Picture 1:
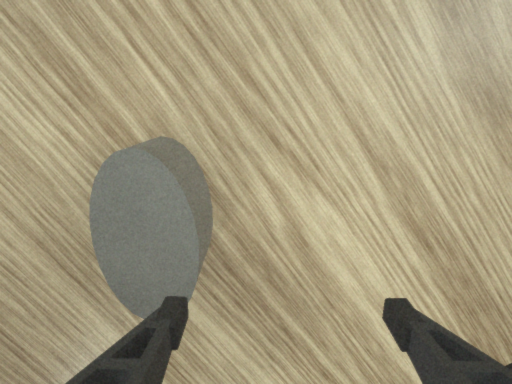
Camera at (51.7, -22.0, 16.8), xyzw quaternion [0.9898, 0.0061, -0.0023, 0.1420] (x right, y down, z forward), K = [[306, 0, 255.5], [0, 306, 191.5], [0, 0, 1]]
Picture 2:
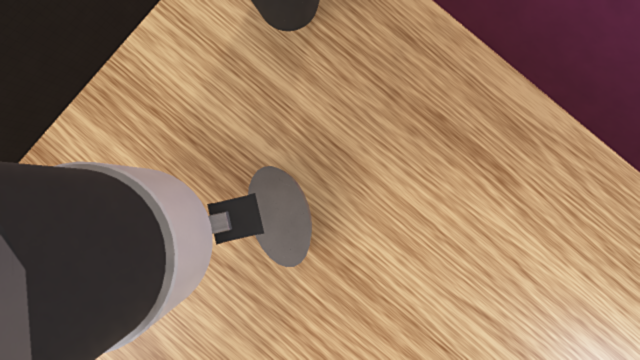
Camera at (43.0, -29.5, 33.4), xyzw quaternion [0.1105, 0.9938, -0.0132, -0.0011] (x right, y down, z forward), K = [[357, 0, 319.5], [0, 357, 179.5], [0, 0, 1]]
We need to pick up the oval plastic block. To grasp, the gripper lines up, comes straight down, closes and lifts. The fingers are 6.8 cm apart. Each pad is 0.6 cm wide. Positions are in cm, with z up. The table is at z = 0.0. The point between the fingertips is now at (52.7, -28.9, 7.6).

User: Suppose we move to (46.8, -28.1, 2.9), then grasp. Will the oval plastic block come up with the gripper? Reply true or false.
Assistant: true
